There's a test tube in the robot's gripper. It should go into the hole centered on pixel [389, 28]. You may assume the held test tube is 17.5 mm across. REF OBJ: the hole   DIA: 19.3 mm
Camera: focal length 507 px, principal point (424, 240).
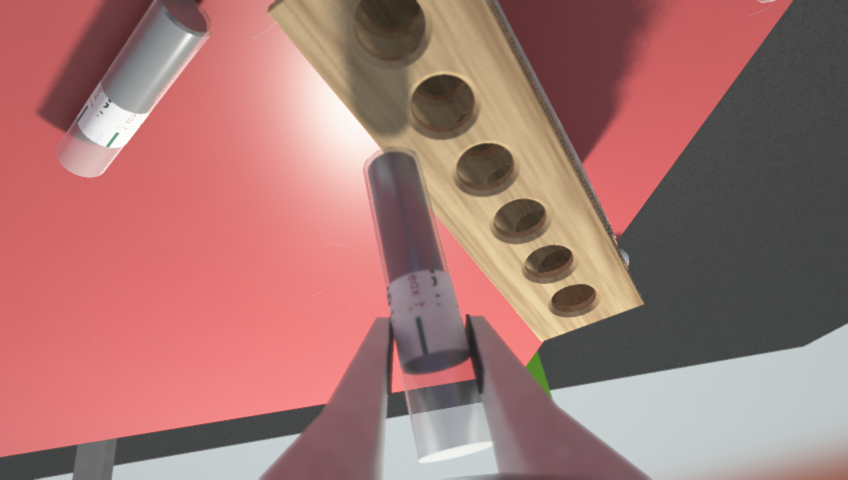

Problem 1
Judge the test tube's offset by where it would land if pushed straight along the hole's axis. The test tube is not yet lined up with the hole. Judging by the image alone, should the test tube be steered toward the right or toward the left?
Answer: Toward the left
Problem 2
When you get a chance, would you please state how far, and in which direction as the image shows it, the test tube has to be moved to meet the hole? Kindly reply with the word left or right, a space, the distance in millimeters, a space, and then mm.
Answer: left 0.9 mm
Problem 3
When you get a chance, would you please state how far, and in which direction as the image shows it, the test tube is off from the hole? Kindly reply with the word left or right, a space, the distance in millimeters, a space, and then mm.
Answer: right 0.9 mm
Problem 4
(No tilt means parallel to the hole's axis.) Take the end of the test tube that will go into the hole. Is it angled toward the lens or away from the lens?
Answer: Toward the lens
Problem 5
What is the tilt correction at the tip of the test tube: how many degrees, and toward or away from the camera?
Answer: 15° away from the camera
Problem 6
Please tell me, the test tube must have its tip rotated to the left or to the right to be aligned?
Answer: To the right.
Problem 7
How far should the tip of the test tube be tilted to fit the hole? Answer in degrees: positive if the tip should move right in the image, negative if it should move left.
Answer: +11°
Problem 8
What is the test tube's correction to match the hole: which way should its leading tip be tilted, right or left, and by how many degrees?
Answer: Right, 11 degrees
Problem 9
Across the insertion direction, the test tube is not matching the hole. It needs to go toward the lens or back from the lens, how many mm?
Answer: Toward the lens, 37.1 mm.
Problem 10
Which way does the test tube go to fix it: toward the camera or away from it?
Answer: Toward the camera, 37.1 mm.
